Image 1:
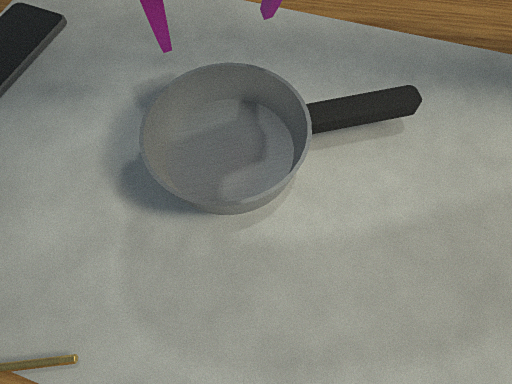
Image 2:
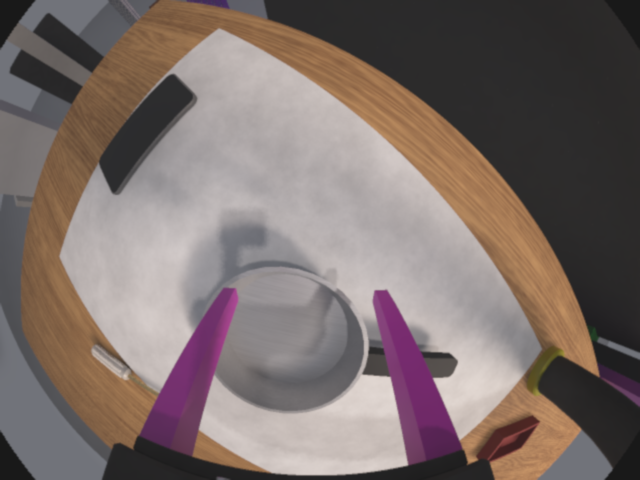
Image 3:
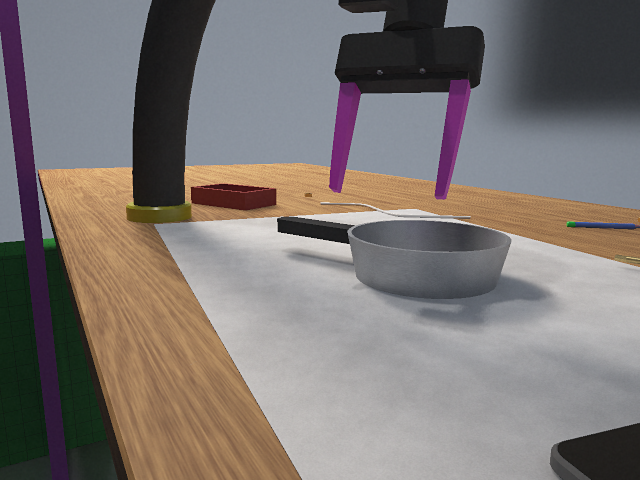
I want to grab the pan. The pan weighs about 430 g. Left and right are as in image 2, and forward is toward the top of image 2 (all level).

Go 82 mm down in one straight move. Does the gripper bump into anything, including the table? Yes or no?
Yes
